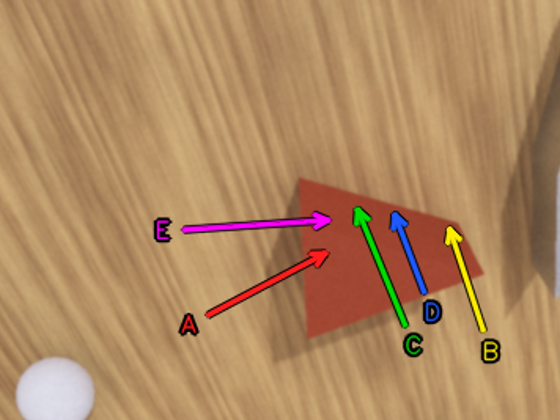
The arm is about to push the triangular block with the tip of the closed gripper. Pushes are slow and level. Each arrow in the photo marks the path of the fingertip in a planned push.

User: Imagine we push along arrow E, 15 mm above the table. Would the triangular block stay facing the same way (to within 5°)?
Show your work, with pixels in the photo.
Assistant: The push goes from (184, 229) to (327, 220).
In the photo, it goes mostly right.
The center of mass is at (357, 253). Projected to the push's height, it's at (356, 245).
The push's line passes above the center of mass.
Pushing right, above the center of mass, turns it clockwise.
Answer: No
